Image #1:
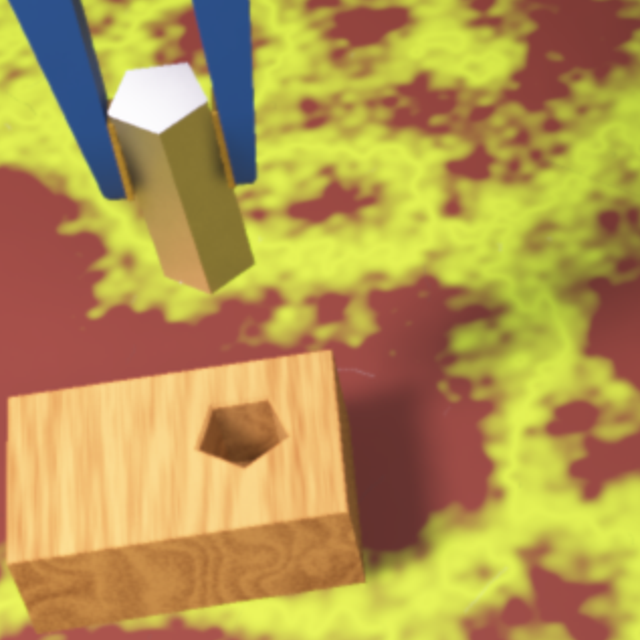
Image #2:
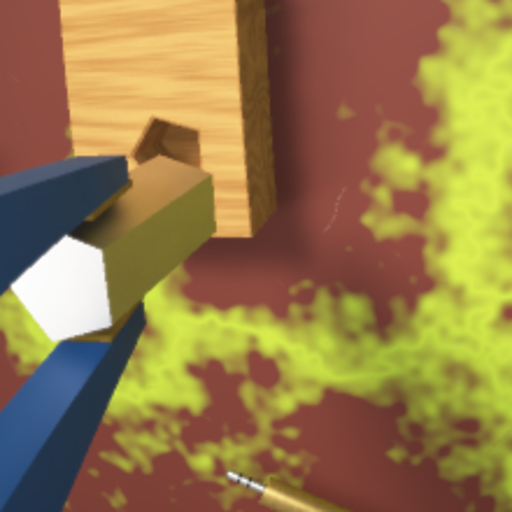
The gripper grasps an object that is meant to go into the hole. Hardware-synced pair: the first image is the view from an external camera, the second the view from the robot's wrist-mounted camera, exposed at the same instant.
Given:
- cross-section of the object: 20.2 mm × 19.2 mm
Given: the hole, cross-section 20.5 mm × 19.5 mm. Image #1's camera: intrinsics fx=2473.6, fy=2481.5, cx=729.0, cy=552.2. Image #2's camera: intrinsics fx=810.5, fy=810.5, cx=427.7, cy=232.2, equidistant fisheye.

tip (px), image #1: (209, 259)
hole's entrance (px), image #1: (242, 430)
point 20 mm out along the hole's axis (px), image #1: (225, 371)
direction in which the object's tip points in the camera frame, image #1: [0.05, 0.58, 0.81]
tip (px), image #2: (177, 201)
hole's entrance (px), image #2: (168, 157)
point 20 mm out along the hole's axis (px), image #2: (137, 177)
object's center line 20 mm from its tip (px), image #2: (136, 230)
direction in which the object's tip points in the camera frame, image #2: [0.10, -0.30, 0.95]
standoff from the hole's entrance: 37.9 mm
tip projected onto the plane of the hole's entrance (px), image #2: (230, 159)
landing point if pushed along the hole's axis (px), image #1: (242, 374)
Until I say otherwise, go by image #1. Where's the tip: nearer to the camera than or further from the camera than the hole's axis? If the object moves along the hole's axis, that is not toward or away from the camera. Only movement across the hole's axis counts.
further
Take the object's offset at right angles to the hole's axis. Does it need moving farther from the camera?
No.
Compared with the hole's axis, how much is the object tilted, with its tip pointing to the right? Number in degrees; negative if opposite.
1
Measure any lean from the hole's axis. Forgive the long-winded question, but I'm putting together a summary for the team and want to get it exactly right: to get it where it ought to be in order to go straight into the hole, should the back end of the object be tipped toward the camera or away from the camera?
Away
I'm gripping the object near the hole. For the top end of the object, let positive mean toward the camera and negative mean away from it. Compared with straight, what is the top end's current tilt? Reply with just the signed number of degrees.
2
